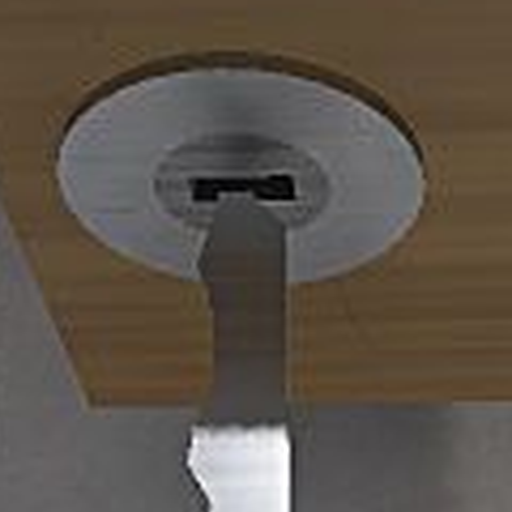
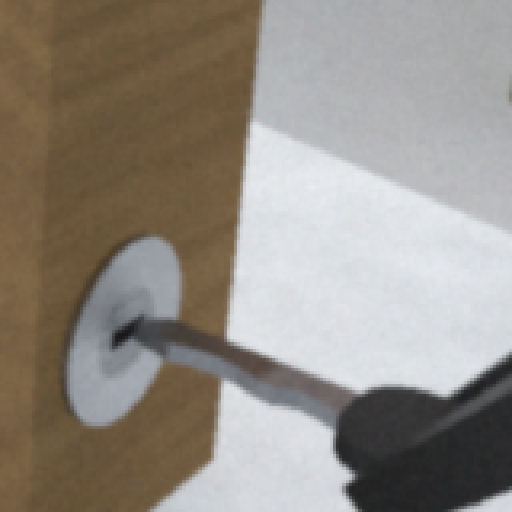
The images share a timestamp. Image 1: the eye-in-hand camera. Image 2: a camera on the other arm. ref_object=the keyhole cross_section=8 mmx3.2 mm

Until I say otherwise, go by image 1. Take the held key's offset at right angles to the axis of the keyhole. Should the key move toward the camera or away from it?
away
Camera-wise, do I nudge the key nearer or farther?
farther
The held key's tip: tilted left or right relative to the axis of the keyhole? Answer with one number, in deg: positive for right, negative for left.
-2
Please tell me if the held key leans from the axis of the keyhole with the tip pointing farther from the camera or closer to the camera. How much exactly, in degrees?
2 degrees closer
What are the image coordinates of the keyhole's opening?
(242, 188)
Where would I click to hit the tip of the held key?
(235, 201)
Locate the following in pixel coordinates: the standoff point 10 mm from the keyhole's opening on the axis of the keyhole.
(238, 301)
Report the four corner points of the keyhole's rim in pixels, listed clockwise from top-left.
(187, 177), (292, 174), (296, 199), (193, 201)
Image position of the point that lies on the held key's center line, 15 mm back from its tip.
(235, 379)
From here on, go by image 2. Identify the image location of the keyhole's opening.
(126, 332)
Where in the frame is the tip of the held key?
(139, 329)
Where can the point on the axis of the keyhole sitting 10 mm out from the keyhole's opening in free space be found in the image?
(187, 356)
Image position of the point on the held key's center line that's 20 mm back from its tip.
(268, 381)
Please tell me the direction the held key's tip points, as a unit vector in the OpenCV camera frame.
[-0.78, -0.30, 0.54]
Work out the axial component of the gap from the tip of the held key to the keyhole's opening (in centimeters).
0.2
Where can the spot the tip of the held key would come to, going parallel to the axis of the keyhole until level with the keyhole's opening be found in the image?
(126, 324)
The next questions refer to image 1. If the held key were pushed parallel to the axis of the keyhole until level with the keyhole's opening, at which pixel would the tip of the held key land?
(236, 177)
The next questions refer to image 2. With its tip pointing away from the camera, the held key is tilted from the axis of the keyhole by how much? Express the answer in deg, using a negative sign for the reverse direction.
-2
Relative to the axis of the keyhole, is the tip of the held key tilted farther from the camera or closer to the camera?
closer
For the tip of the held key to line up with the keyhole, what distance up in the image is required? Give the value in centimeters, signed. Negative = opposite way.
-0.1
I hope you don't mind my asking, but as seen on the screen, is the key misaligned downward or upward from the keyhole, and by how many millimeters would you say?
Upward, 1 mm
